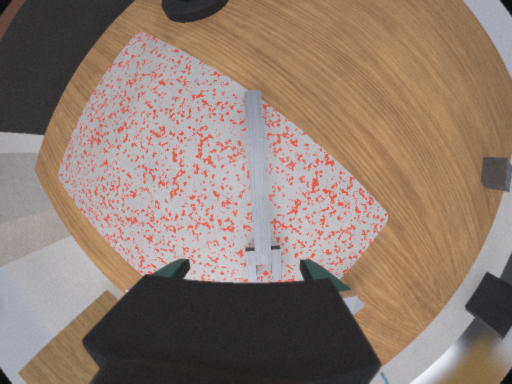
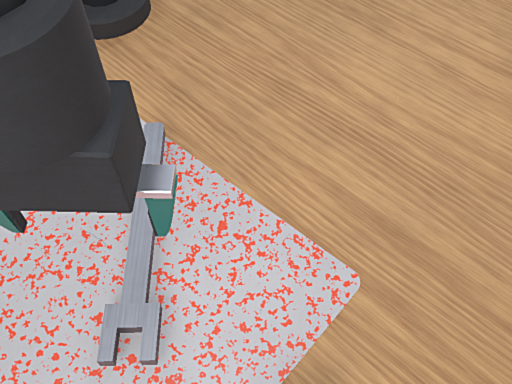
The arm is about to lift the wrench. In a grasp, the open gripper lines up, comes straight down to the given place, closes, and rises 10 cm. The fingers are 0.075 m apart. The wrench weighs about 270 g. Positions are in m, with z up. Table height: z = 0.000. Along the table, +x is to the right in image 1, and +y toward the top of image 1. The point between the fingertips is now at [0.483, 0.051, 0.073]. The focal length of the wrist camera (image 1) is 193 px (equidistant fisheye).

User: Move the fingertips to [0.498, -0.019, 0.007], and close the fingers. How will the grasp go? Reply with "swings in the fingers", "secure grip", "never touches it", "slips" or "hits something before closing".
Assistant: never touches it

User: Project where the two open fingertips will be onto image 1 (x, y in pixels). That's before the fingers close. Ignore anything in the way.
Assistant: [229, 290] and [296, 289]

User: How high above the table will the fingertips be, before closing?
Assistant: 0.007 m
